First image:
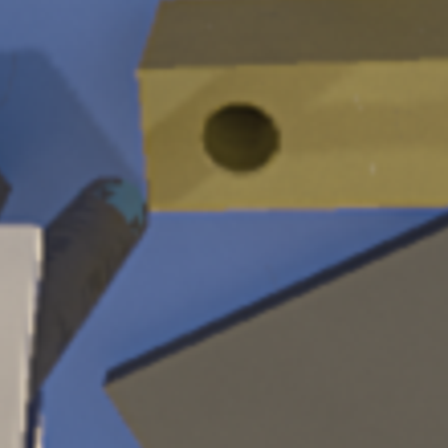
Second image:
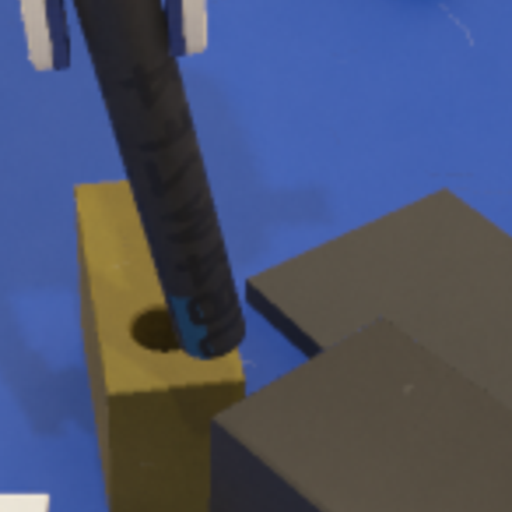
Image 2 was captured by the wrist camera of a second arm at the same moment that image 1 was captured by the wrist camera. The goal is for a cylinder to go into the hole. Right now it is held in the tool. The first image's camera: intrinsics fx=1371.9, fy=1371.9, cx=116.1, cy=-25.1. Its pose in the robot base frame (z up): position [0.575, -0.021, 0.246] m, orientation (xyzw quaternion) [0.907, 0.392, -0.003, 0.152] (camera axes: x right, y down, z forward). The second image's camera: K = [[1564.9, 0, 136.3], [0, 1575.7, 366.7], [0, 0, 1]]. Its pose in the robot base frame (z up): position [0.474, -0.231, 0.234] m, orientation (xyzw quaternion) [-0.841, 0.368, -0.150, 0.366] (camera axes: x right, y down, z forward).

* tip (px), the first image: [111, 214]
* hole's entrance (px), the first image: [239, 140]
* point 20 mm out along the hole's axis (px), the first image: [234, 192]
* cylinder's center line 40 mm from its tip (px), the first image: [50, 288]
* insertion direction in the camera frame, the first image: [0.12, -0.27, 0.95]
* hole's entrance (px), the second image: [164, 327]
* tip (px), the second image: [211, 333]
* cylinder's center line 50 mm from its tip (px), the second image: [146, 102]
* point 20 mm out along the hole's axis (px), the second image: [164, 242]
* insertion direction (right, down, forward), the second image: [0.02, 0.73, 0.69]
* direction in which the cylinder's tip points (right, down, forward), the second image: [0.23, 0.66, 0.72]
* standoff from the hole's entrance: 15 mm
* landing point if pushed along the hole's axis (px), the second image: [210, 397]
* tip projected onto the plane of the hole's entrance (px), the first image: [123, 173]

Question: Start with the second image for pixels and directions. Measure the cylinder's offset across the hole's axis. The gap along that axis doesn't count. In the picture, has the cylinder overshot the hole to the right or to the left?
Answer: It has overshot to the right.

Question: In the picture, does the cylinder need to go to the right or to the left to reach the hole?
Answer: It needs to go to the left.

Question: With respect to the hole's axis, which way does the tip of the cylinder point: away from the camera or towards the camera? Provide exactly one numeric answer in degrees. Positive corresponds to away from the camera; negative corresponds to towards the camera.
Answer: 5

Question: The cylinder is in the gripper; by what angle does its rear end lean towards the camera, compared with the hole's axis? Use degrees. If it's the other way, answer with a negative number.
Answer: 5

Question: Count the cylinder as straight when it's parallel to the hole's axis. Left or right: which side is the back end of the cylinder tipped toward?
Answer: Left

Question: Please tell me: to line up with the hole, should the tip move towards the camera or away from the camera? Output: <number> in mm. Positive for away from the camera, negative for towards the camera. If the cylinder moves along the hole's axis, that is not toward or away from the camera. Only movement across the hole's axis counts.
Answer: 18

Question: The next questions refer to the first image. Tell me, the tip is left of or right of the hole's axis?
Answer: left

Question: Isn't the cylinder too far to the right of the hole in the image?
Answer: No

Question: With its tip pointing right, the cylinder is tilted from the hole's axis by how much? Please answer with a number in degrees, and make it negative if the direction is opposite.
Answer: 6

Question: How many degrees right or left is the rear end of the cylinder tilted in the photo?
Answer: 6° left.
